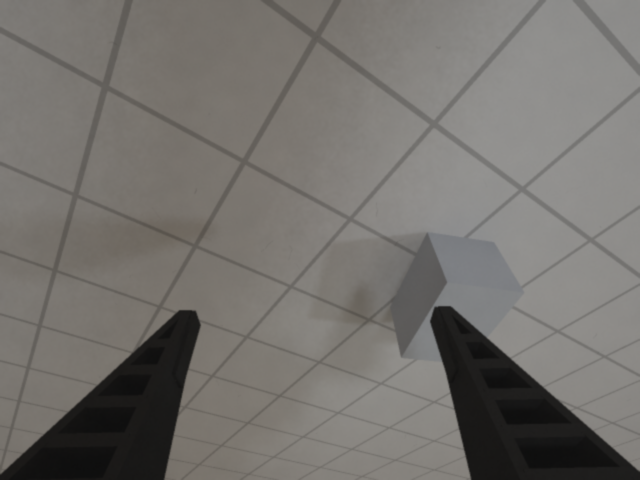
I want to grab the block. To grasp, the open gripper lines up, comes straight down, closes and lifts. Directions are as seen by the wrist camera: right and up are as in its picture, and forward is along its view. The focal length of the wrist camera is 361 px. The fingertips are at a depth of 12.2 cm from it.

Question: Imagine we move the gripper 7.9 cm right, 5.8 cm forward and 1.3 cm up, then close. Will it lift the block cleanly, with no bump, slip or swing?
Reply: Yes

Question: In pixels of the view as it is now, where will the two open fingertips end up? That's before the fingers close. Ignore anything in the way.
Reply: (397, 265) and (554, 263)

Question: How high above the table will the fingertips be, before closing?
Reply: 1.2 cm

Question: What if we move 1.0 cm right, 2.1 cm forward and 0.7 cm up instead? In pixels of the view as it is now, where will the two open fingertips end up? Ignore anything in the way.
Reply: (242, 287) and (440, 284)
